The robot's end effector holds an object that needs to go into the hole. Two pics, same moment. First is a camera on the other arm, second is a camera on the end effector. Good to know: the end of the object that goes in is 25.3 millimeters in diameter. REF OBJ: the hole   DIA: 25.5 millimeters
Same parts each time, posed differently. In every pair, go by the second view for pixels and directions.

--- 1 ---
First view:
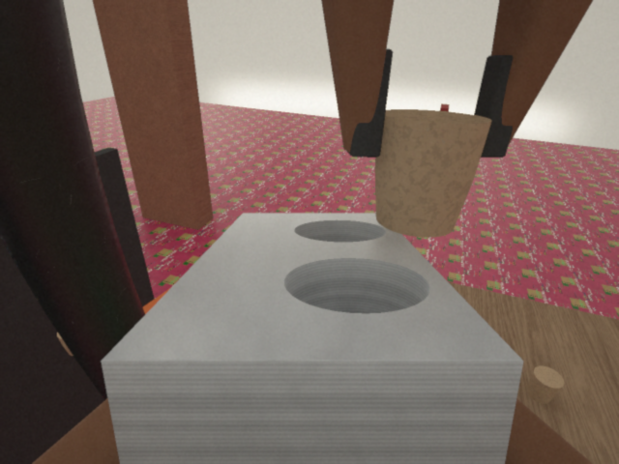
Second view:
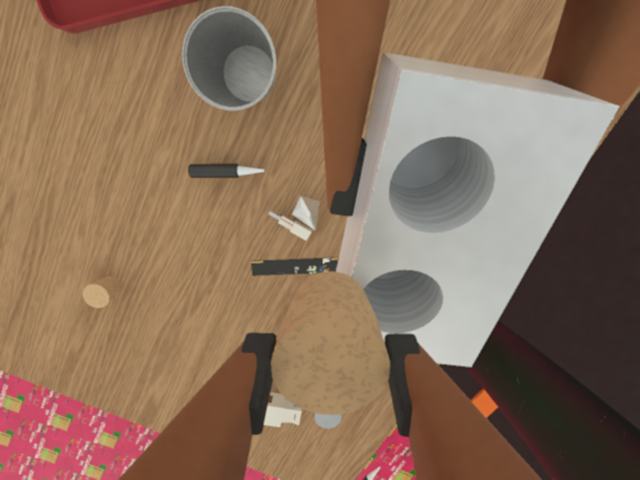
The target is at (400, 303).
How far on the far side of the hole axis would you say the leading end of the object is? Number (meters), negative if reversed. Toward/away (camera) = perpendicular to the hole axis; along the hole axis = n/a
-0.0049
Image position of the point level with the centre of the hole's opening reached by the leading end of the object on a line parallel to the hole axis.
(330, 299)

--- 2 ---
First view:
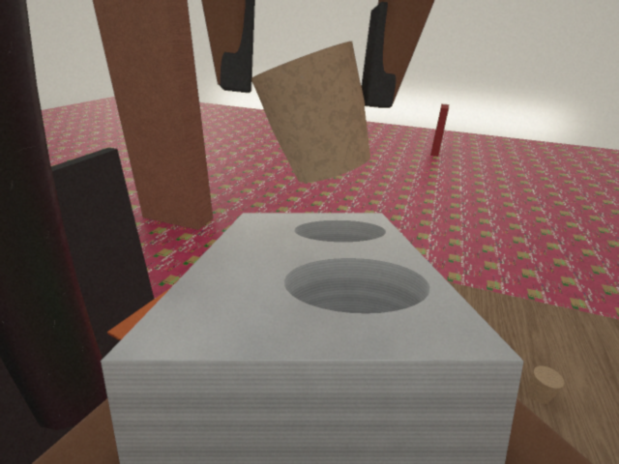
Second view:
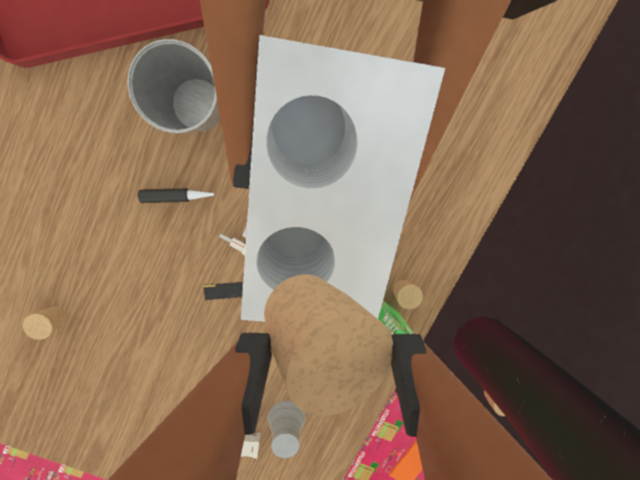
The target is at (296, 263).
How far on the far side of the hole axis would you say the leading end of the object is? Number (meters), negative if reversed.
0.0059
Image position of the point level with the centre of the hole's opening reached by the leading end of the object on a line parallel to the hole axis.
(299, 278)

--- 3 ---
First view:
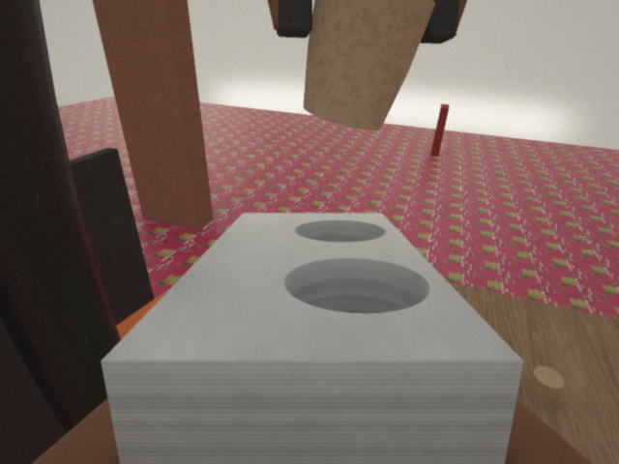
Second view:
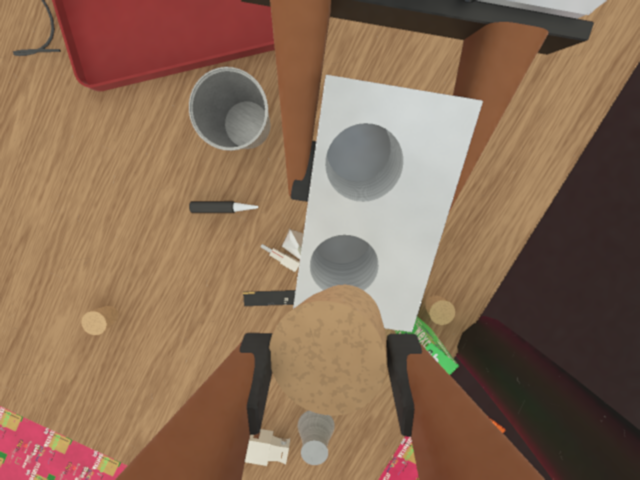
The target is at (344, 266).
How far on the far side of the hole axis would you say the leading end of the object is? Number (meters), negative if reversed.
0.0023
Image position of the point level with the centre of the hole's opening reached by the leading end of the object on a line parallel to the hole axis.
(342, 272)

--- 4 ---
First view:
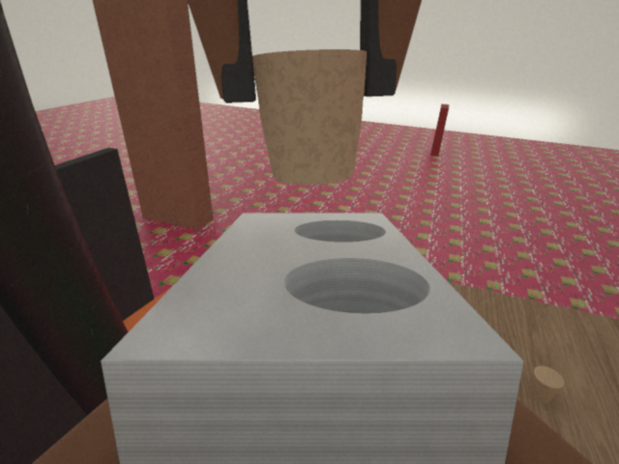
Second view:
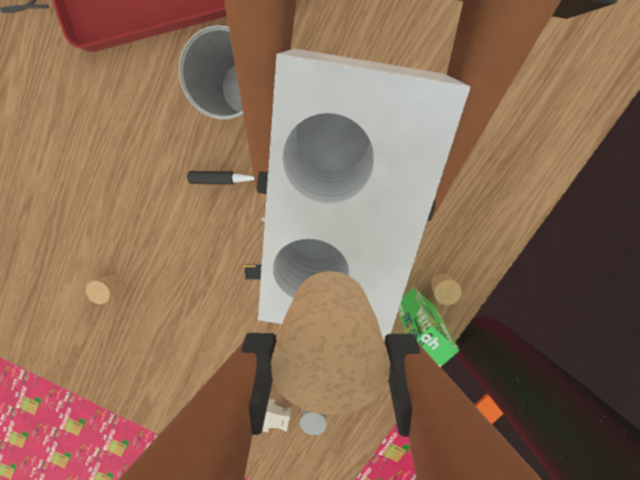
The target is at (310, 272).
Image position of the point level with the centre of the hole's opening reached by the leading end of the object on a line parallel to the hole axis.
(333, 274)

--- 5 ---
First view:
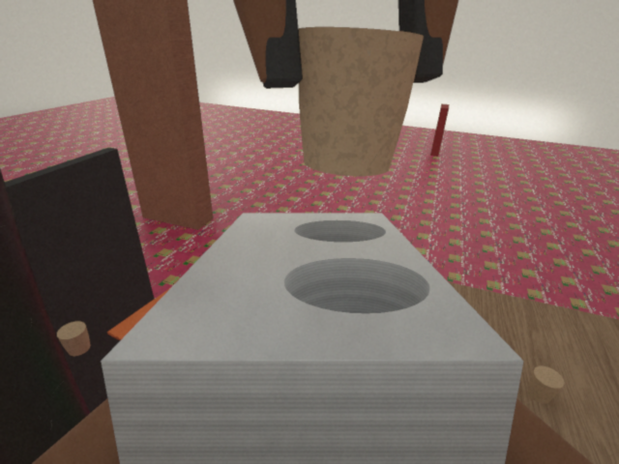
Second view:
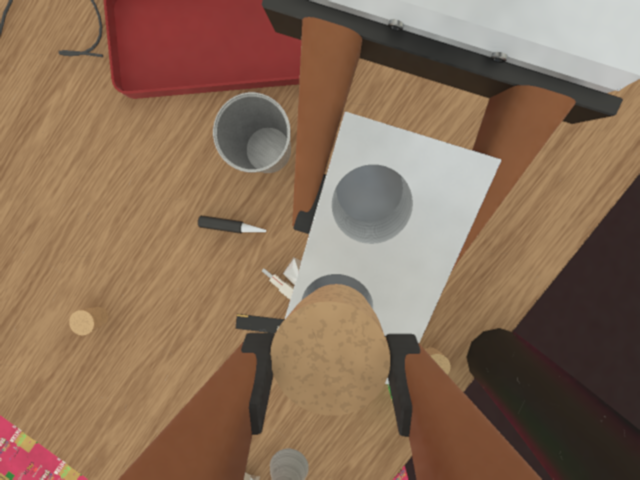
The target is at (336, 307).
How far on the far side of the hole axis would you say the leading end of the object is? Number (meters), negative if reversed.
-0.0059
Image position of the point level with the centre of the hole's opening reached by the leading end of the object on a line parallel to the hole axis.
(339, 292)

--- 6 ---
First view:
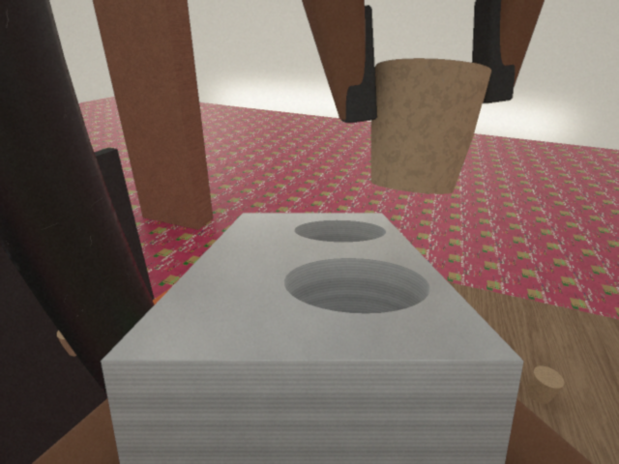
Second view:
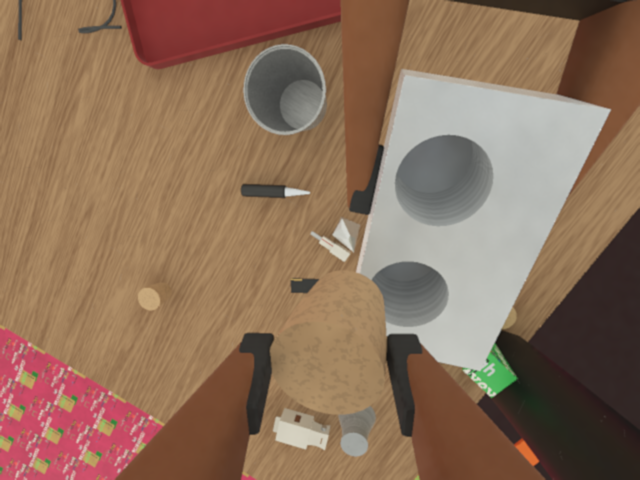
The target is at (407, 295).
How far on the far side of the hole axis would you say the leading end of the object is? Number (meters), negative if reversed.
-0.0049
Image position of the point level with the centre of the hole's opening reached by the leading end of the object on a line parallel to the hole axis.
(351, 279)
